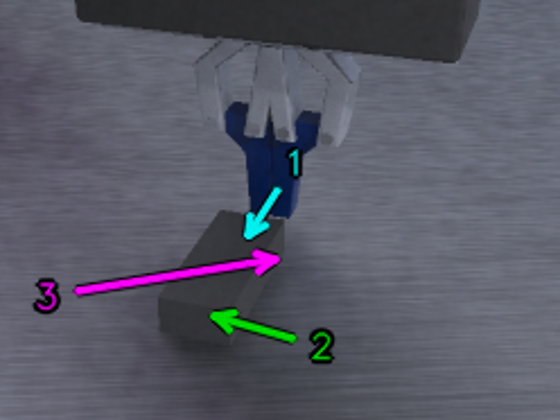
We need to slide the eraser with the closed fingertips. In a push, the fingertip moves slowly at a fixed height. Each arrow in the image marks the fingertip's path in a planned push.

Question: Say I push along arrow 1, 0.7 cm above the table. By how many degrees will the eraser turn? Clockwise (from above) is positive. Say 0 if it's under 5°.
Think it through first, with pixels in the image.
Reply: The push goes from [277, 190] to [248, 235].
In the image, it goes mostly down.
The center of mass is at [225, 273].
The push's line passes through the center of mass.
Pushing down, through the center of mass, slides it with almost no turn.
Answer: 0
